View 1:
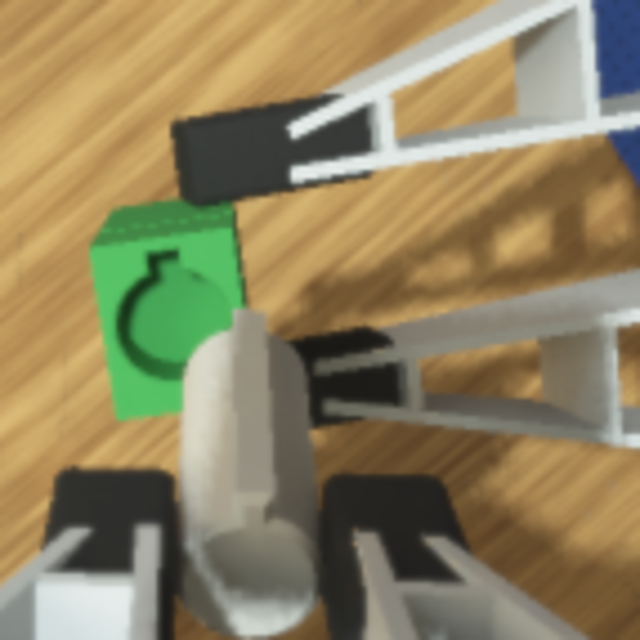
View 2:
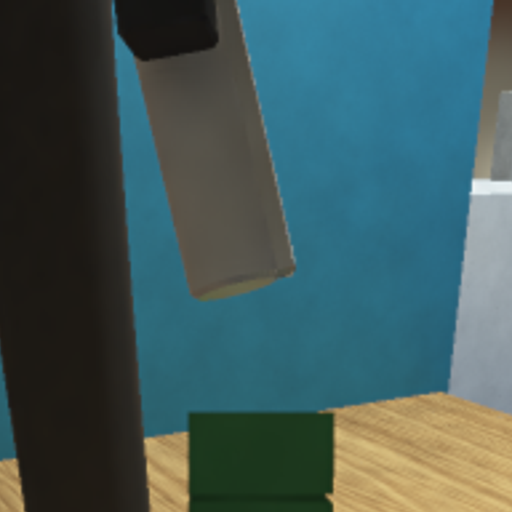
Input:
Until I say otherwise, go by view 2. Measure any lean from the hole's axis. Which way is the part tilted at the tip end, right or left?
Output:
Right
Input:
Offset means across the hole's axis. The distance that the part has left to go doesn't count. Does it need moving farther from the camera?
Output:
Yes.
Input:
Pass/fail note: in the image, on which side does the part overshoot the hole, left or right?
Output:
Left
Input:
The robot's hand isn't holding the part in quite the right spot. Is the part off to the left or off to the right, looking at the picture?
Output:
It's off to the left.
